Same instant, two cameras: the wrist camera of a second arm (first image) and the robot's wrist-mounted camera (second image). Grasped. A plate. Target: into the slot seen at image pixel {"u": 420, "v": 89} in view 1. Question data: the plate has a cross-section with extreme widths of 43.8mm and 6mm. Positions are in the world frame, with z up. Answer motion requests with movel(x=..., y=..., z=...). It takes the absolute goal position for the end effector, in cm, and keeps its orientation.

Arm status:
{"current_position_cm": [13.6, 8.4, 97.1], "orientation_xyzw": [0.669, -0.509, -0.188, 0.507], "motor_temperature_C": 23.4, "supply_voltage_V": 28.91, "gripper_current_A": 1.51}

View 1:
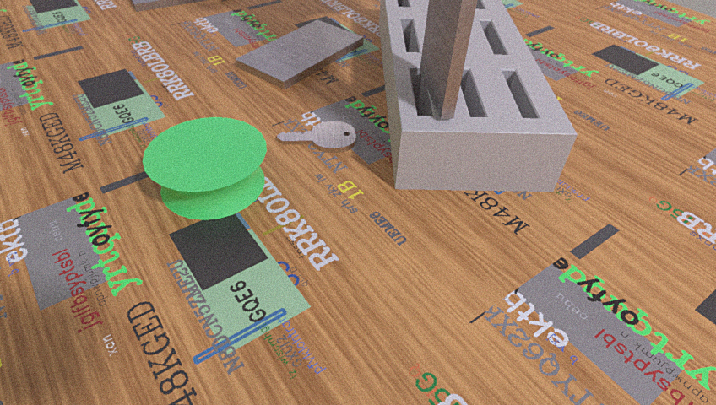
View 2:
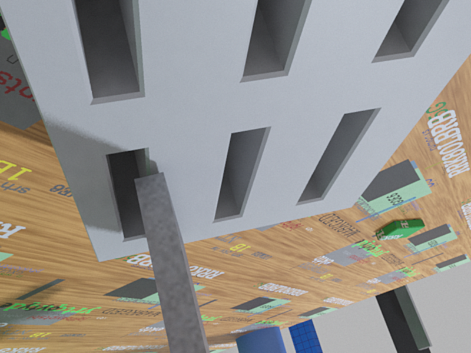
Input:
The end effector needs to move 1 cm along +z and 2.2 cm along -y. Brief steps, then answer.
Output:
Now at [13.6, 8.4, 97.1]
Move by [0.0, -2.2, 1.0]
x: 13.6 + 0.0 = 13.6
y: 8.4 - 2.2 = 6.2
z: 97.1 + 1.0 = 98.1
So: movel(x=13.6, y=6.2, z=98.1)
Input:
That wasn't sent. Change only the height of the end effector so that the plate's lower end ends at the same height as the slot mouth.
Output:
movel(x=13.6, y=8.4, z=96.9)
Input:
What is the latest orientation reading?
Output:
[0.669, -0.509, -0.188, 0.507]
